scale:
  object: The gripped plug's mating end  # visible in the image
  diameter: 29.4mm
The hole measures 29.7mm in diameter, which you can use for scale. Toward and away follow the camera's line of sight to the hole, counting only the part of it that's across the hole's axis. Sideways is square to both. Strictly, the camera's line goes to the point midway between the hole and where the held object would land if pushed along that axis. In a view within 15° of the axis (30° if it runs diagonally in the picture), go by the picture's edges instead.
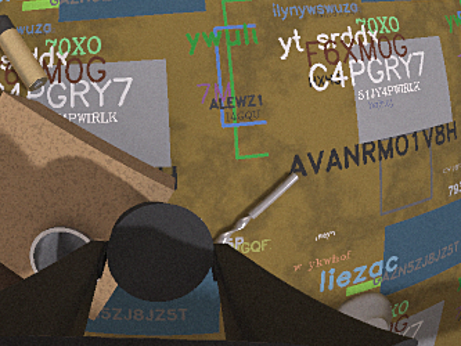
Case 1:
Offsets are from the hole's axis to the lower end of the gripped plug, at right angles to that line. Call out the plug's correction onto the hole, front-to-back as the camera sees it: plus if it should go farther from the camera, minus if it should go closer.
+34.4 mm
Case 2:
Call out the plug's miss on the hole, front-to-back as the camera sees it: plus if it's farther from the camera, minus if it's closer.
-34.4 mm
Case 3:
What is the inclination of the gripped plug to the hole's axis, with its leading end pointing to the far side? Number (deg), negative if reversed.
12
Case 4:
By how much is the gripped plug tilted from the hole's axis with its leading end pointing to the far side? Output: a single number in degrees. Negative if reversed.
12
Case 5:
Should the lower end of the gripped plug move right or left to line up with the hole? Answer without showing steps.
Left
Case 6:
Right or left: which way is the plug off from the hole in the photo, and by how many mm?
Right, 21.2 mm
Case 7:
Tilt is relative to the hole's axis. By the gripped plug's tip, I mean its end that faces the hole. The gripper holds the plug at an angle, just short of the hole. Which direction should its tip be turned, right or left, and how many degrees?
Right, 6 degrees
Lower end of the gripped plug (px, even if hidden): [147, 232]
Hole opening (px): [64, 262]
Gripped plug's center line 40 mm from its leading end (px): [161, 253]
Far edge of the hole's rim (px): [49, 283]
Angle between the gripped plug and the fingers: 24°
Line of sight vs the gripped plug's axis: 11°
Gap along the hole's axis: 3.9 mm
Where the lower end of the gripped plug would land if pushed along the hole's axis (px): [147, 229]
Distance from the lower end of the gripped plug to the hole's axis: 40.4 mm
